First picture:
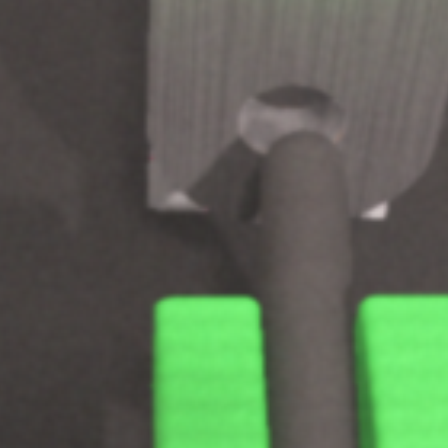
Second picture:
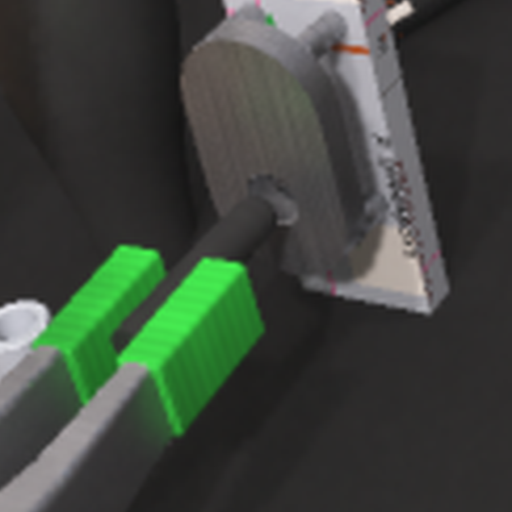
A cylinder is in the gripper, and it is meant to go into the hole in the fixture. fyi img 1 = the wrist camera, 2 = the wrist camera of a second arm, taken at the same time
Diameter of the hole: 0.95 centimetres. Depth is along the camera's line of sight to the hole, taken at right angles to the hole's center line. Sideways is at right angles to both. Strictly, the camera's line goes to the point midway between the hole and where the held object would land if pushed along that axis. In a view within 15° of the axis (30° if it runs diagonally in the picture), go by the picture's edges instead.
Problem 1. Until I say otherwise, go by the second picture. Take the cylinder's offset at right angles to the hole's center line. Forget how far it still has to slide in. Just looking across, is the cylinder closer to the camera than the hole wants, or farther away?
closer
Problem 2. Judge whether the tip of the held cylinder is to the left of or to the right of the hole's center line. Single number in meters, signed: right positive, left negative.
0.0000
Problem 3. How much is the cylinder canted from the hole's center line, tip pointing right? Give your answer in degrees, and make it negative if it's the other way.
0
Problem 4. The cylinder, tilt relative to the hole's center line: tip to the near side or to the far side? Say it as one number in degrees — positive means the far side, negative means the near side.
0
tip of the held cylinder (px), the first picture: (302, 141)
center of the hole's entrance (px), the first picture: (292, 123)
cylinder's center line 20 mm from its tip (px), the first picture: (307, 323)
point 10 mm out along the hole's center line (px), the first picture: (294, 207)
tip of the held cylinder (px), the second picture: (266, 206)
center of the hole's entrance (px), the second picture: (272, 199)
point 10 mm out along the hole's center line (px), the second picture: (239, 234)
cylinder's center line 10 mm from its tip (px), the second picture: (232, 241)
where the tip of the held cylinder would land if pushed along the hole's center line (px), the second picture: (275, 196)
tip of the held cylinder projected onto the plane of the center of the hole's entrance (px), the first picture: (301, 118)
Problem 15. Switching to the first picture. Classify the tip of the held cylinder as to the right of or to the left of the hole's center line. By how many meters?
0.0009 m right
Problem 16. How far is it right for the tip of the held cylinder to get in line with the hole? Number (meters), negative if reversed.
-0.0009
